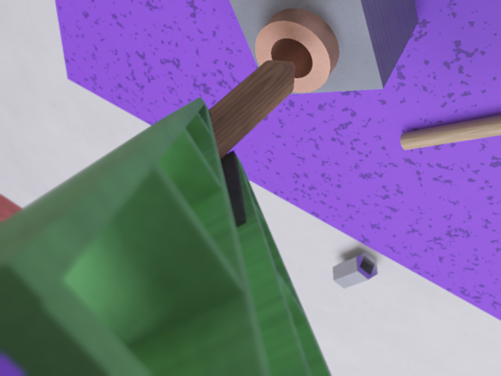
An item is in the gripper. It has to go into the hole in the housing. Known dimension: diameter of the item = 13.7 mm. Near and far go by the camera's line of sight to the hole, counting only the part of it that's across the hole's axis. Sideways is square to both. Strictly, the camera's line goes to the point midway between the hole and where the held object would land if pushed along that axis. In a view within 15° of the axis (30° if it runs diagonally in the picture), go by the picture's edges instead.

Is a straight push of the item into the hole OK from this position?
Not yet. Tilt the item's rear end 9° to the right and 7° toward the viewer, pivoting on its leading end. Move the item 1.4 mm to the left and 4.4 mm away from the viewer. Then push it straight in.
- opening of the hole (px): x=291, y=58
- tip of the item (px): x=291, y=65
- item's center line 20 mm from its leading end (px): x=255, y=97
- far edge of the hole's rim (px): x=281, y=72

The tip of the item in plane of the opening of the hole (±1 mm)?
no
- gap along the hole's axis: 7.4 mm
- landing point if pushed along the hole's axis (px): x=300, y=53
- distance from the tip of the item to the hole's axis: 4.6 mm
